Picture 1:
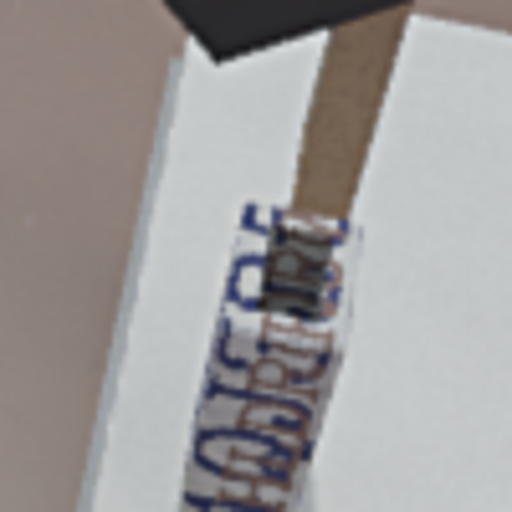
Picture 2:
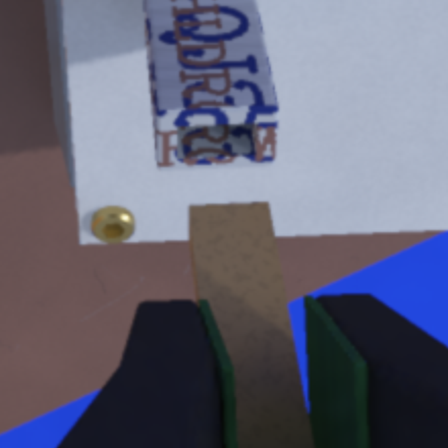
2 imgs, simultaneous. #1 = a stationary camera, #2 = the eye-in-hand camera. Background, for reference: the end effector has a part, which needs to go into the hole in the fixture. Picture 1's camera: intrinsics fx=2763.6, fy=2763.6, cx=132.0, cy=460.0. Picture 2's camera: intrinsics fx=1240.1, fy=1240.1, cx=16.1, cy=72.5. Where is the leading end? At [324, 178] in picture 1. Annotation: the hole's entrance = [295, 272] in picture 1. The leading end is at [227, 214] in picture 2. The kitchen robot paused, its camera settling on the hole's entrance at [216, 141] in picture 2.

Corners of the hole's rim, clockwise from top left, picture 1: [270, 223], [334, 236], [321, 323], [255, 310]
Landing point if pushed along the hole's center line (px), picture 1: [298, 273]
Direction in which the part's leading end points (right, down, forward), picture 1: [-0.13, 0.59, 0.80]
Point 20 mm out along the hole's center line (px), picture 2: [236, 273]
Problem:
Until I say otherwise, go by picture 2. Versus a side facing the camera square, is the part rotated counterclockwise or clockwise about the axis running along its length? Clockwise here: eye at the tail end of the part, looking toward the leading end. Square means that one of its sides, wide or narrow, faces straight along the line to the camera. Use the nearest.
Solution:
Clockwise
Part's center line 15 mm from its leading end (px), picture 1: [363, 39]
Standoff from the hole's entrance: 11.4 mm
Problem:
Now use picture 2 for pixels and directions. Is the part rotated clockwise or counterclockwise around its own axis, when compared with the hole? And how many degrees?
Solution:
0.0°
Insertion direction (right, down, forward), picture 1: [-0.13, 0.59, 0.80]
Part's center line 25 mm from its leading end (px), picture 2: [256, 409]
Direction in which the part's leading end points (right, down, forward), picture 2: [0.02, -0.66, 0.75]
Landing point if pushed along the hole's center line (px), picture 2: [217, 142]
